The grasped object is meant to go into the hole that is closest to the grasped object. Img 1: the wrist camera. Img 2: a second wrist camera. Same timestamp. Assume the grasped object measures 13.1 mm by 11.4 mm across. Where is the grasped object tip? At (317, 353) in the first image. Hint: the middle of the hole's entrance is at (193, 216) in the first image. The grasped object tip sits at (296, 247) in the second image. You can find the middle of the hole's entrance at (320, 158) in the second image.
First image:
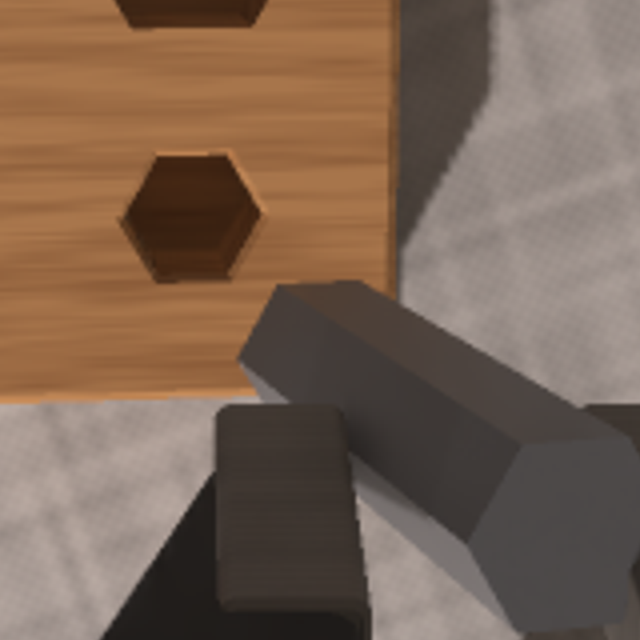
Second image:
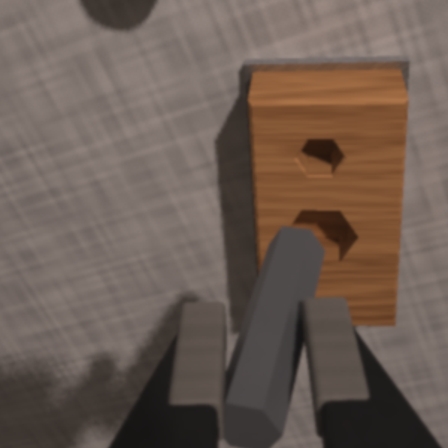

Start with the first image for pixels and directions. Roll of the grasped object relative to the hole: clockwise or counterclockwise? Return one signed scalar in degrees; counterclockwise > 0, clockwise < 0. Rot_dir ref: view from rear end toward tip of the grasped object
0

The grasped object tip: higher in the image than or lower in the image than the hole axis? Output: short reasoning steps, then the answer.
Tip at (317, 353), hole at (193, 216)
Gap along the axis ≈ 43.6 mm
Pushed straight in, it lands at (254, 239)
Its miss has a component of 24.5 px toward the bottom of the picture
Scale that way ≈ 10.27 px/mm
Offset = 24.5 / 10.27 = 2.4 mm
Answer: lower

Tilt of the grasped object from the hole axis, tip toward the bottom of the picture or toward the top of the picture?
down

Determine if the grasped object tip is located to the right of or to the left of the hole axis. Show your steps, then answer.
Tip at (317, 353), hole at (193, 216)
Gap along the axis ≈ 43.6 mm
Pushed straight in, it lands at (254, 239)
Its miss has a component of 60.7 px right
Scale that way ≈ 10.39 px/mm
Offset = 60.7 / 10.39 = 5.8 mm
Answer: right

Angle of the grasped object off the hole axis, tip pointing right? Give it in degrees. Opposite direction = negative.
-9

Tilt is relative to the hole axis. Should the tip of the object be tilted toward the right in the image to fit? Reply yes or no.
yes

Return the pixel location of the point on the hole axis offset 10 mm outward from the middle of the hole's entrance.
(203, 237)

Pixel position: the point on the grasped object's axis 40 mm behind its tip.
(513, 493)

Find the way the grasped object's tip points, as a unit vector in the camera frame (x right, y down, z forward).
[-0.26, -0.24, 0.94]

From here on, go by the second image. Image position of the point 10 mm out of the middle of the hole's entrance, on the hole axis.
(320, 177)

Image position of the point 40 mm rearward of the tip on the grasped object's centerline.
(257, 386)

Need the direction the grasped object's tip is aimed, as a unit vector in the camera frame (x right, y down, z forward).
[0.27, -0.49, 0.83]

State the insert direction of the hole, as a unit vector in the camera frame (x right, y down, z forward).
[0.11, -0.47, 0.88]

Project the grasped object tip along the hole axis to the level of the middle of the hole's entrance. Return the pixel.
(299, 151)

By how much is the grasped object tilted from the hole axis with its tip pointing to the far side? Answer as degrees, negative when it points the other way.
-2
